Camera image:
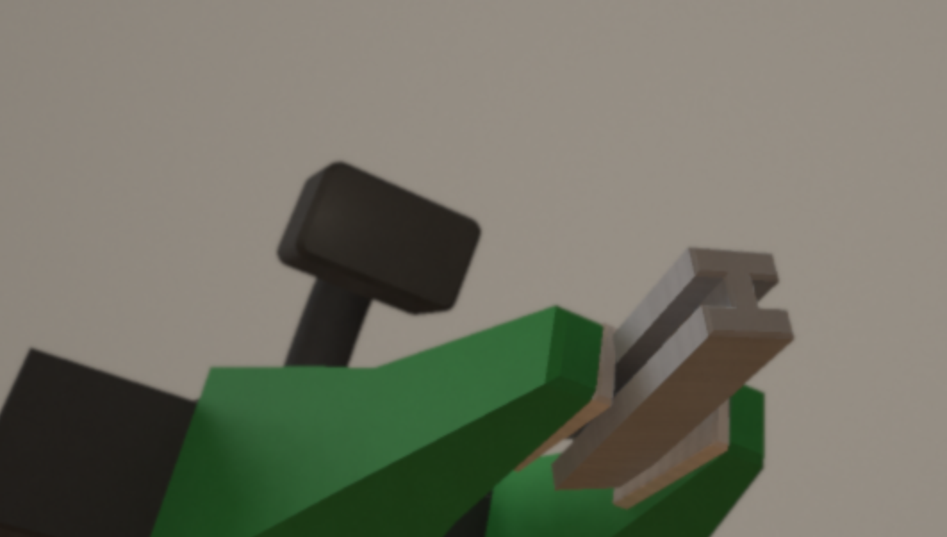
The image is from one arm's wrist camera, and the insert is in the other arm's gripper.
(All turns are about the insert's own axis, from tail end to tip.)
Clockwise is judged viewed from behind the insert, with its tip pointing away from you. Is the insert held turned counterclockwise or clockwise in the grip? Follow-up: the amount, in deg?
16° clockwise
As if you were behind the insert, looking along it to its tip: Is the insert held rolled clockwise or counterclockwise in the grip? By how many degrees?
16° clockwise
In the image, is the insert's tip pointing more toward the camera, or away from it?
toward
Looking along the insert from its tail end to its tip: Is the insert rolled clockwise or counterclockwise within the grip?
clockwise
